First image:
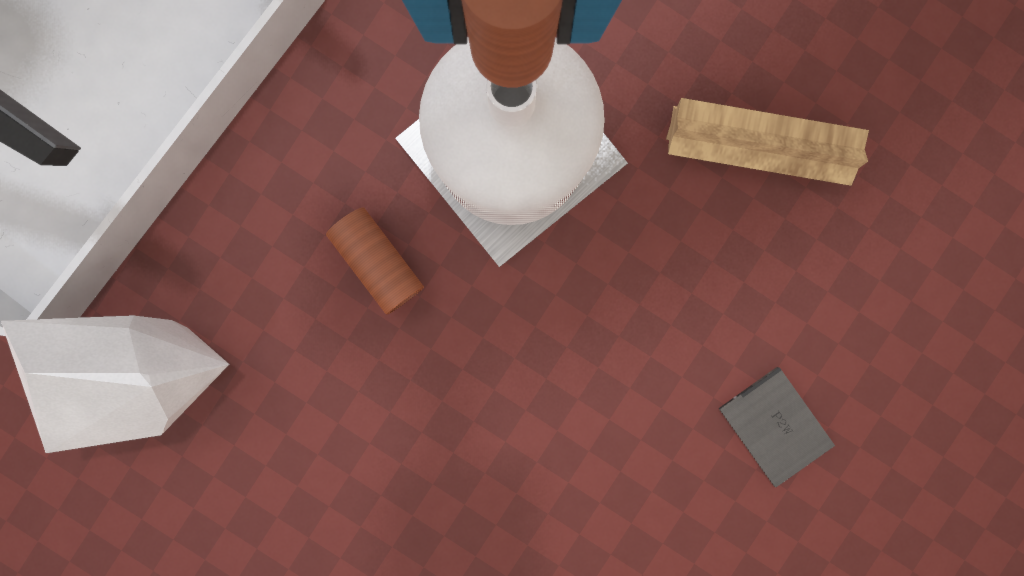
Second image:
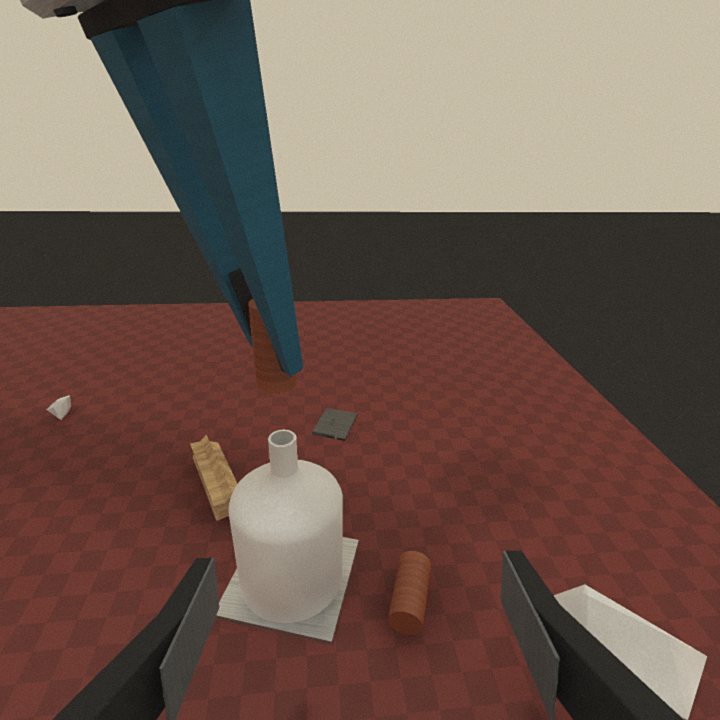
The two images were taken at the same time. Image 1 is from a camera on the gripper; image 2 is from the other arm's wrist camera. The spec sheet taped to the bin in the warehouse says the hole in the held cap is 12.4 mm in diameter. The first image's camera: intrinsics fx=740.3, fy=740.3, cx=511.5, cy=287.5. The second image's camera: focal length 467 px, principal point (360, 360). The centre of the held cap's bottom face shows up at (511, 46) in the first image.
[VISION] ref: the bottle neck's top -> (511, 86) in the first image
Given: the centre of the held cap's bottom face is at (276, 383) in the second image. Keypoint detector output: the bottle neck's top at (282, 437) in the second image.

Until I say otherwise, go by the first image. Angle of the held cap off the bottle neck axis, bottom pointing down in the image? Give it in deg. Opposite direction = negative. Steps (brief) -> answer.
Bottom at (511, 46)
20 mm back along its center line: (512, 6)
If it were straight, that would be at (511, 6)
The difference has a component of 0.0 px up in the image
At about 6.47 px/mm, that's 0.0 / 6.47 = 0.0 mm
Its back end leans asin(0.0 / 20) = 0° that way
Answer: 0
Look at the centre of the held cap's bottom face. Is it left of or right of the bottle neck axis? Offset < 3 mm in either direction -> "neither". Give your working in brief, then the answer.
Bottom at (511, 46), bottle neck at (511, 86)
Gap along the axis ≈ 25.5 mm
Pushed straight on, it lands at (511, 83)
Its miss has a component of 0.1 px right
Scale that way ≈ 4.61 px/mm
Offset = 0.1 / 4.61 = 0.0 mm
Answer: neither
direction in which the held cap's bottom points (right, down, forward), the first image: [0.00, -0.01, 1.00]
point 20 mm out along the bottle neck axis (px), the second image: (279, 395)
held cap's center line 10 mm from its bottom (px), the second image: (275, 359)
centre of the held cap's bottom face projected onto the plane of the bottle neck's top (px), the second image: (280, 438)
